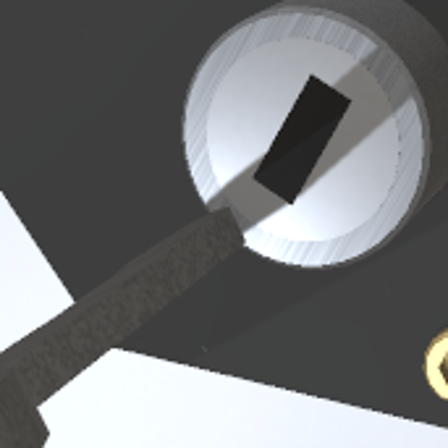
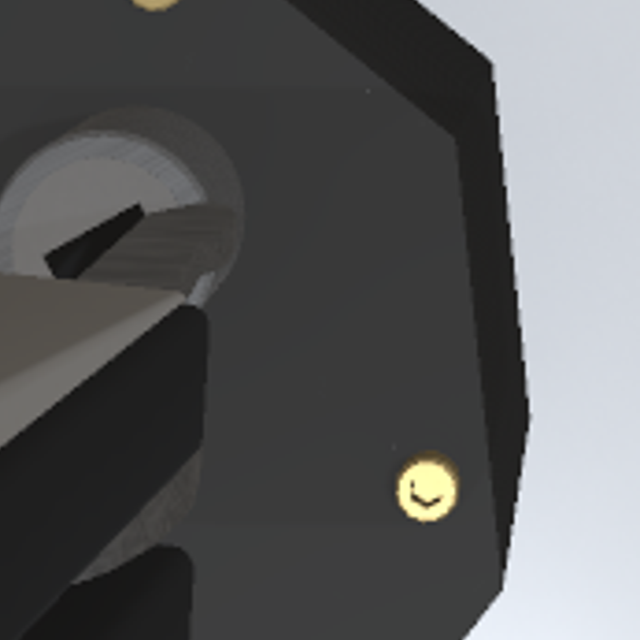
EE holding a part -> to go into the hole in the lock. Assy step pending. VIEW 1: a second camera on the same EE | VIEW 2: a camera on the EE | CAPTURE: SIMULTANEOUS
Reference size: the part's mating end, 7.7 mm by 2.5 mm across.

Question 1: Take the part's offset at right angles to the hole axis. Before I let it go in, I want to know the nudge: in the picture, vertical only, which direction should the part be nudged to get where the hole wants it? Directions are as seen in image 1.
Up
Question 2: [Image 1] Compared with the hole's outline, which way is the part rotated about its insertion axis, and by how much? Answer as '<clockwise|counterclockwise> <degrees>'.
clockwise 30
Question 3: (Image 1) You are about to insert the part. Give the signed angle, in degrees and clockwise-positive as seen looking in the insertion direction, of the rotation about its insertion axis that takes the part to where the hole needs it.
-30°
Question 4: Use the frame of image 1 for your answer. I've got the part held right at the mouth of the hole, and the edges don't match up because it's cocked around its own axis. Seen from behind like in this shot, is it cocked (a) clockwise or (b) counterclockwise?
a
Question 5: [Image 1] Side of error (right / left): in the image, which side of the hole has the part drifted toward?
Left
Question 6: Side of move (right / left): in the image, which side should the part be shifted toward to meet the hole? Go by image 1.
Right
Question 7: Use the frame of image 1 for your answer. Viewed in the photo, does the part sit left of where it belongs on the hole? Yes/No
Yes
